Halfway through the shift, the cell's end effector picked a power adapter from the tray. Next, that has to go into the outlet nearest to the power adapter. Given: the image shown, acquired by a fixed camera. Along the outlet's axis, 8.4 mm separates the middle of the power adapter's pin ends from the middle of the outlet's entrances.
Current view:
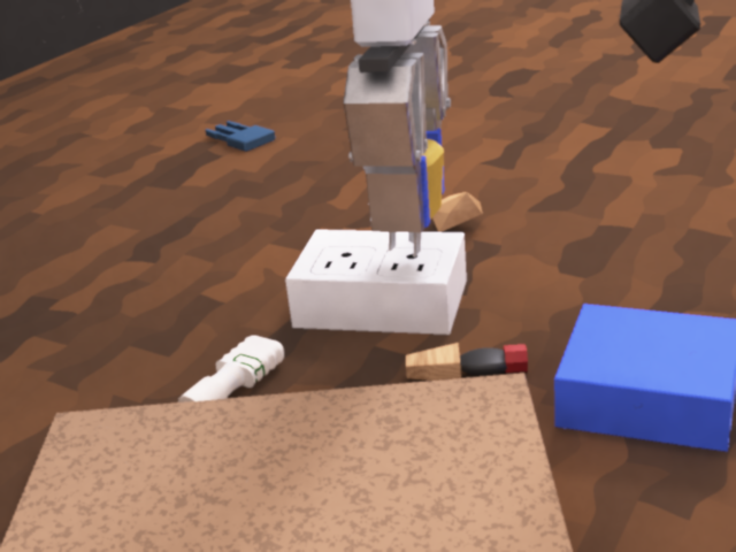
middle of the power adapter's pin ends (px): (408, 246)
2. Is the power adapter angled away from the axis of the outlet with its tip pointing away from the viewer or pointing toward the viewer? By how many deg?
away, 3°
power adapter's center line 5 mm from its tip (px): (408, 237)
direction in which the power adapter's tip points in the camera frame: [0.00, 0.86, 0.51]
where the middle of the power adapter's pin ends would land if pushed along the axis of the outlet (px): (409, 262)
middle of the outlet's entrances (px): (409, 262)
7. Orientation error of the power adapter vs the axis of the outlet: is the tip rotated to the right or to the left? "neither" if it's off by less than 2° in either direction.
left
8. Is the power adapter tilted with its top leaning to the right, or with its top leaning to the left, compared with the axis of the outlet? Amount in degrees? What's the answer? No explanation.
right, 5°
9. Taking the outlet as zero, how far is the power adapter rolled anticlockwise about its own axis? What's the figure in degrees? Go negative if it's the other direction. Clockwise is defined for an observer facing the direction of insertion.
-10
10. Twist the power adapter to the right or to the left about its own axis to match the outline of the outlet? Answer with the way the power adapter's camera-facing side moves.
right
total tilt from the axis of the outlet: 6°
